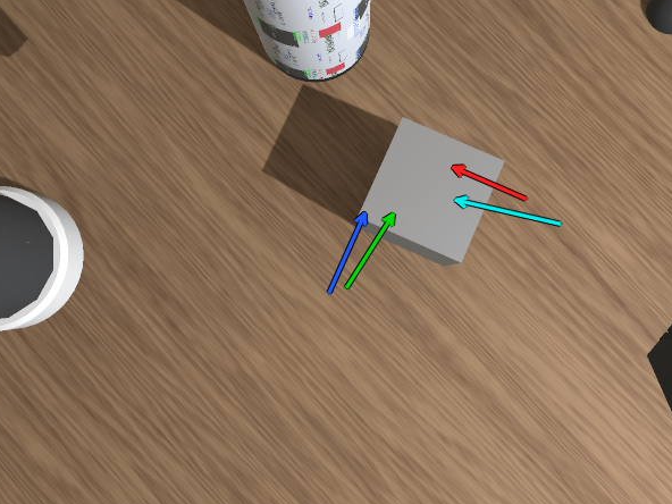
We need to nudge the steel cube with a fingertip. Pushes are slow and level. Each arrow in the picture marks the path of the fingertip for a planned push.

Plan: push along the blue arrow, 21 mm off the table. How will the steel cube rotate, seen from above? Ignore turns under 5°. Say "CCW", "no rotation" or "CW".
CW
